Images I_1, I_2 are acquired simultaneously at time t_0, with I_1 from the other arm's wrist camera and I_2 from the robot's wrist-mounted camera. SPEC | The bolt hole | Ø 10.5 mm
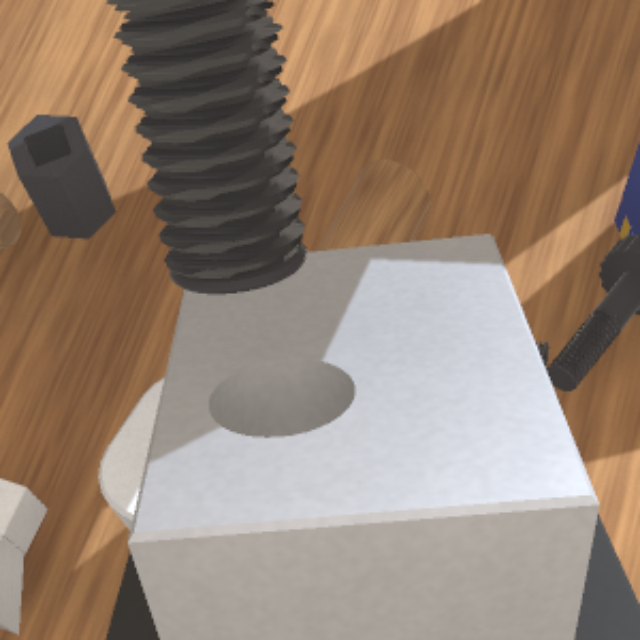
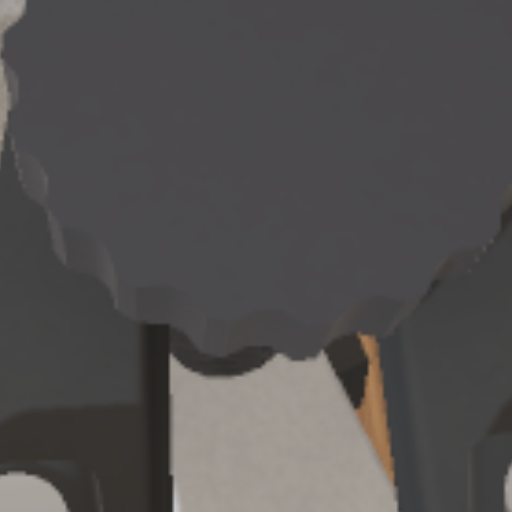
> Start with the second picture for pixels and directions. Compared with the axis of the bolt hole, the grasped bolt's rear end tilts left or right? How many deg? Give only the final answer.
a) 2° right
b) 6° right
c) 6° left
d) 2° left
a

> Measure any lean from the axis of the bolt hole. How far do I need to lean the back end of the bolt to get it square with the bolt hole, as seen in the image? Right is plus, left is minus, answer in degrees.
-2°

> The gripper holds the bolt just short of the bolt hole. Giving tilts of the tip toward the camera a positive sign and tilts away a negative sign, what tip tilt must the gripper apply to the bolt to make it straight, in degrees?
+2°

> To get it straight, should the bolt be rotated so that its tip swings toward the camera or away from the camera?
Toward the camera

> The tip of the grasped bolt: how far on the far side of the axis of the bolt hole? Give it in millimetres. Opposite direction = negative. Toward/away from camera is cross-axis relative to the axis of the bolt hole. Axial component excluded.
-4.3

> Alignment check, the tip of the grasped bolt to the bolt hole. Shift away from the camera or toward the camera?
away

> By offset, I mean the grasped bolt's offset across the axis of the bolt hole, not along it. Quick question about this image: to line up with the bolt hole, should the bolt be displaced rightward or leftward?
It should be displaced leftward.
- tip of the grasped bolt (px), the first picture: (238, 268)
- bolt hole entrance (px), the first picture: (281, 395)
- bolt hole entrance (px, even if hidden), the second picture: (162, 286)
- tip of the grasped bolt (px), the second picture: (222, 313)
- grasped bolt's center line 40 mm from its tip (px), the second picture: (269, 95)
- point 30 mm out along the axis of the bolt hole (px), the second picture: (151, 127)
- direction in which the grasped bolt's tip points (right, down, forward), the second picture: [0.00, 0.30, 0.95]
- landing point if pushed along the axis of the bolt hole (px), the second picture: (220, 339)
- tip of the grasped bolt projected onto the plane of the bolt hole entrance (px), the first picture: (253, 358)

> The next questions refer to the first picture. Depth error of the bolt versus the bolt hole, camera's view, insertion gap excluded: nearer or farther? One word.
farther

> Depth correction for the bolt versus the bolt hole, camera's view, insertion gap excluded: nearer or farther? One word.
nearer

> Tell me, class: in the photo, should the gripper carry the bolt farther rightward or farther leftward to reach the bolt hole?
It should carry it farther rightward.
